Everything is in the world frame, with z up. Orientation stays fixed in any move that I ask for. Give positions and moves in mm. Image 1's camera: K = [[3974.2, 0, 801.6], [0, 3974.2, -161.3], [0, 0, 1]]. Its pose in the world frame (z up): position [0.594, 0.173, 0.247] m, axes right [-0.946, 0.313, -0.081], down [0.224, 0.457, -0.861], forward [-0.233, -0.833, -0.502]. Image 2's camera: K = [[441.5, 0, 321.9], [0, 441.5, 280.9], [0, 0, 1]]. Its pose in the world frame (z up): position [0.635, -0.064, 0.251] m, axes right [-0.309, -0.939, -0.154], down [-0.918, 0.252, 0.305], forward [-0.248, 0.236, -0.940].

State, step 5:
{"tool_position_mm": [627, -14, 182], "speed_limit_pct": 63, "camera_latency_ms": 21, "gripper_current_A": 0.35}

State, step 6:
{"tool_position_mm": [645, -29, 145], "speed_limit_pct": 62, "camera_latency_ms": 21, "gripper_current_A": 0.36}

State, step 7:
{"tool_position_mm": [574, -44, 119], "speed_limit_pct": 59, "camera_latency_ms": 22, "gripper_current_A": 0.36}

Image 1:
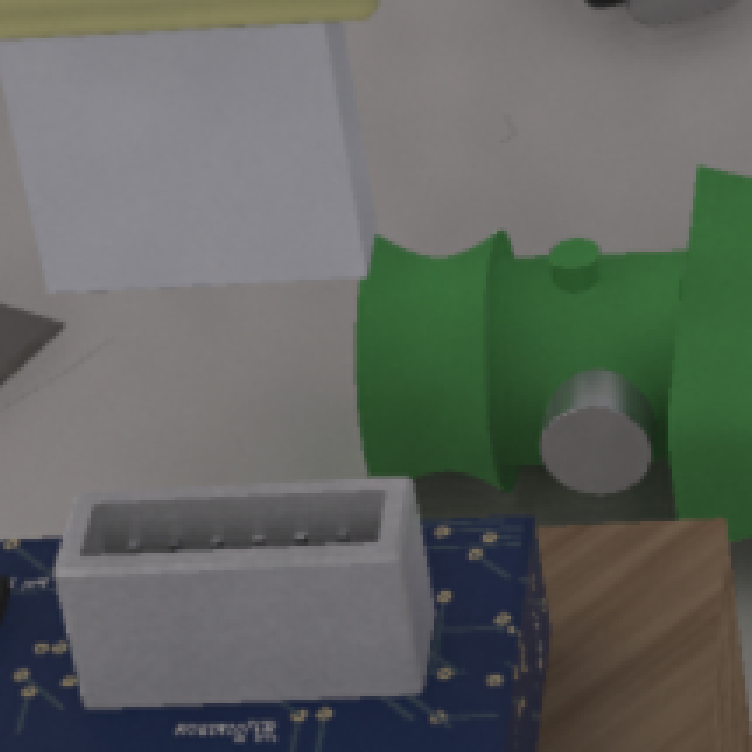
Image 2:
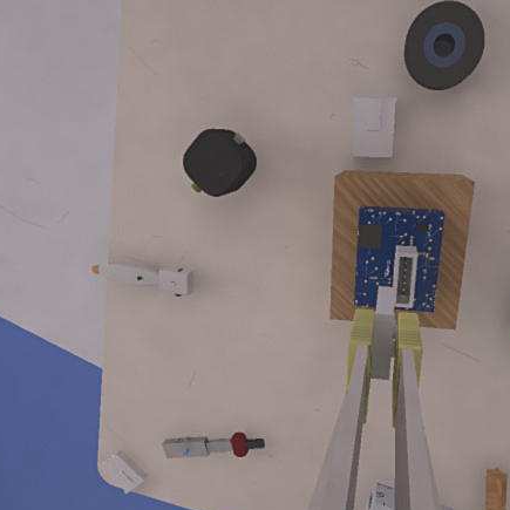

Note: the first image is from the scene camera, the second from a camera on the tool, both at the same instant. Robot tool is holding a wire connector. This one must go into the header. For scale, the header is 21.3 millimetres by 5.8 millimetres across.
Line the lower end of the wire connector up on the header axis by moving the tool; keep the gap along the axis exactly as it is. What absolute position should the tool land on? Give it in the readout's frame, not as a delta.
[575, -53, 119]
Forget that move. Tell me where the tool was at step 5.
[627, -14, 182]
